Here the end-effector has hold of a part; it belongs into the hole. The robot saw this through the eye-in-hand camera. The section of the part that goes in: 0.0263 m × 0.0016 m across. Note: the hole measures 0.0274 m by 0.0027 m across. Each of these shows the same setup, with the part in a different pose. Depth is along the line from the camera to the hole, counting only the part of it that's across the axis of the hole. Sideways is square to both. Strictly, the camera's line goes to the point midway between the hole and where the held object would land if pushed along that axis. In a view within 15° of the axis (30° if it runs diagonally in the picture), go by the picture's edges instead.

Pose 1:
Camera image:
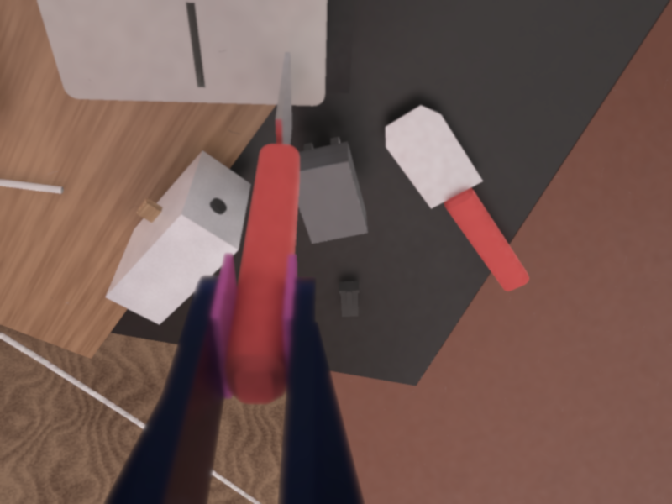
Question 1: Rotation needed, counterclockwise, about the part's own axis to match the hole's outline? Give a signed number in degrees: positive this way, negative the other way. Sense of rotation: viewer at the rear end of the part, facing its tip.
0
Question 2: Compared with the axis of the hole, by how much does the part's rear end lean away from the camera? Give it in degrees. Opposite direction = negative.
2
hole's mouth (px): [196, 47]
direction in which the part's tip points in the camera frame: [-0.01, -0.69, 0.73]

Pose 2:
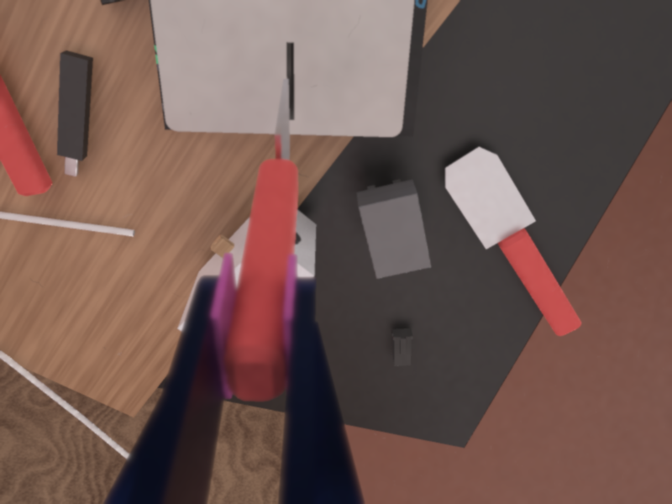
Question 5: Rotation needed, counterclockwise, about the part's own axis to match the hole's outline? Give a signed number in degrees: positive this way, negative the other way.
0
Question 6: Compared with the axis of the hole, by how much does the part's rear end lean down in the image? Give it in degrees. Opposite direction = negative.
7
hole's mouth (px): [290, 82]
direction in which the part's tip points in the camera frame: [-0.02, -0.61, 0.79]

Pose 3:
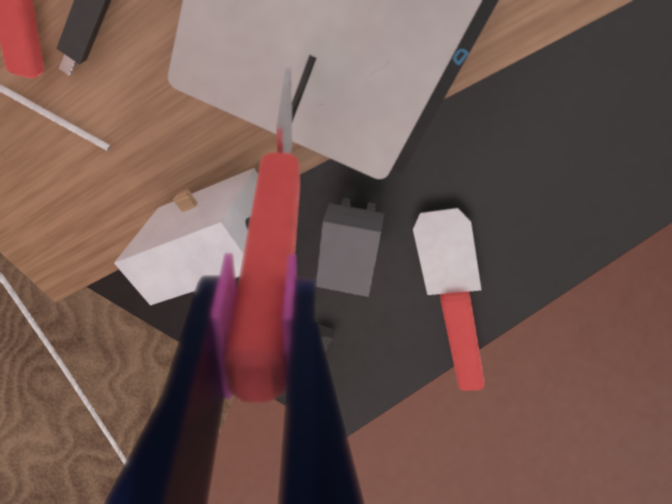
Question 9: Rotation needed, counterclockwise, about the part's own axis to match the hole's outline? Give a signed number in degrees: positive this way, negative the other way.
-20
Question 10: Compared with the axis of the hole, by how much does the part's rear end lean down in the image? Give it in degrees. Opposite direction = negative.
3
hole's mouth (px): [299, 91]
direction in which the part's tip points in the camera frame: [-0.01, -0.64, 0.77]

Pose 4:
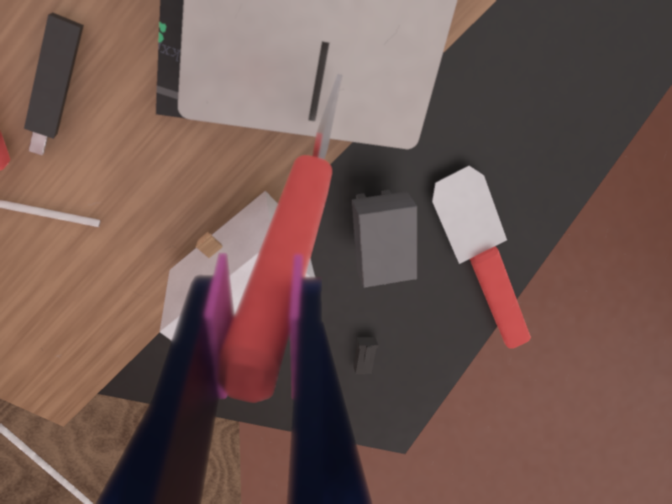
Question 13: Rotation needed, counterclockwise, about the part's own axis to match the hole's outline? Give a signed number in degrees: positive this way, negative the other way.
-1
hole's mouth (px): [318, 82]
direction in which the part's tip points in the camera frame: [0.14, -0.62, 0.77]

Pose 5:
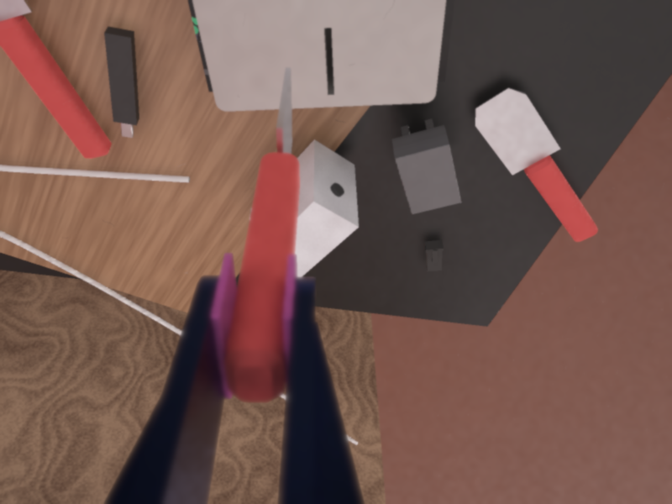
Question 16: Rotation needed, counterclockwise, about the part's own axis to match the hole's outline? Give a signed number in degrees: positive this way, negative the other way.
4
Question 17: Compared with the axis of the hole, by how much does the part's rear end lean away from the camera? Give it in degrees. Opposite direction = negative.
-7
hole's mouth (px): [329, 63]
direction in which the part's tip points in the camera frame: [-0.01, -0.64, 0.77]

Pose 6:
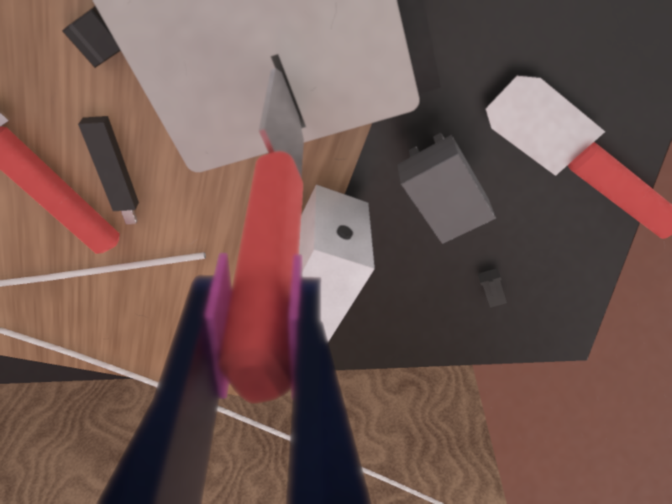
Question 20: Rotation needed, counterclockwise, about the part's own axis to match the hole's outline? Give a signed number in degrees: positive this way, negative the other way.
0
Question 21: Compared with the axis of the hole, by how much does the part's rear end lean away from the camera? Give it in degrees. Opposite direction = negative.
0
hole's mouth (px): [289, 93]
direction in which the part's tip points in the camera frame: [-0.01, -0.65, 0.76]

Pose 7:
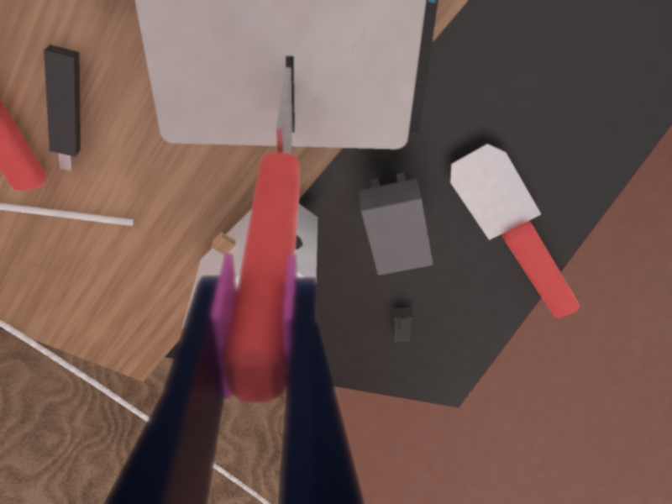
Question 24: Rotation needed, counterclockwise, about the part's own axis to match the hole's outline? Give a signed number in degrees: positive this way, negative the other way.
0
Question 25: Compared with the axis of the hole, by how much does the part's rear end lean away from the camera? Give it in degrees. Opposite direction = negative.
0
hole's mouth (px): [290, 96]
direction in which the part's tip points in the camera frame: [-0.01, -0.64, 0.77]

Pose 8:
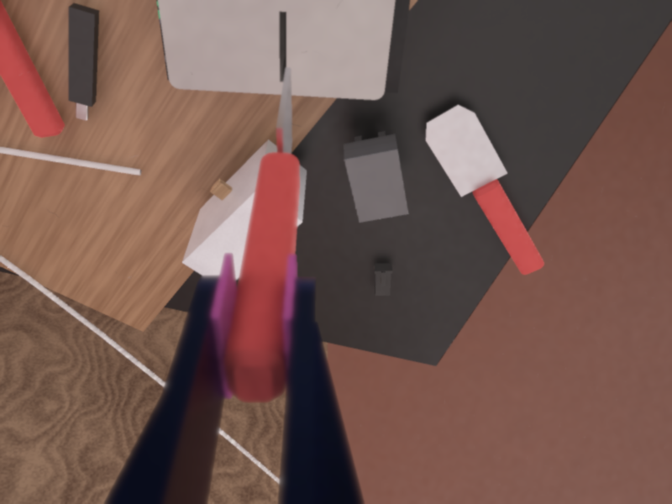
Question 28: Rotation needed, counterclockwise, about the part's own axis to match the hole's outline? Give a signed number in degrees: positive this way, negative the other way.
-1
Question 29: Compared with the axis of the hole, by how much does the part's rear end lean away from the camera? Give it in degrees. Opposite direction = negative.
1
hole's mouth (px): [282, 48]
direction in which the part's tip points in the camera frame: [-0.01, -0.64, 0.77]
